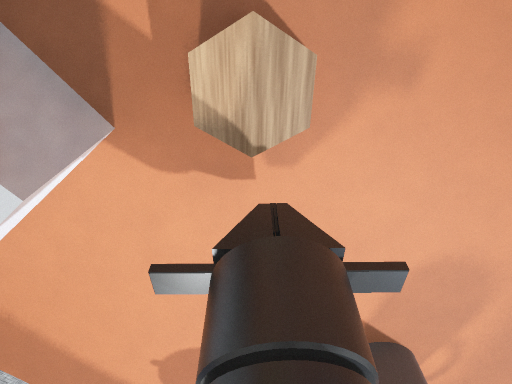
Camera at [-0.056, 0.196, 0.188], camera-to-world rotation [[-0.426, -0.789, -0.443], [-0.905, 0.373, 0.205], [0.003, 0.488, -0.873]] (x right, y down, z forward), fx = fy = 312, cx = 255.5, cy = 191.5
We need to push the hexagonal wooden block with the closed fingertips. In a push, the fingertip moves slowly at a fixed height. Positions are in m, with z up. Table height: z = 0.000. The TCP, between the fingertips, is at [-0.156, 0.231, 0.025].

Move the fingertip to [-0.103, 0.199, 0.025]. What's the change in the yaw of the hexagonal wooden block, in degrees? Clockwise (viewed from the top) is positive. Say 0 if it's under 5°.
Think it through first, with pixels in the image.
The push goes from [272, 211] to [288, 114].
In the image, it goes mostly up.
The center of mass is at [252, 86].
The push's line passes right of the center of mass.
Pushing up, right of the center of mass, turns it counterclockwise.
Answer: -15
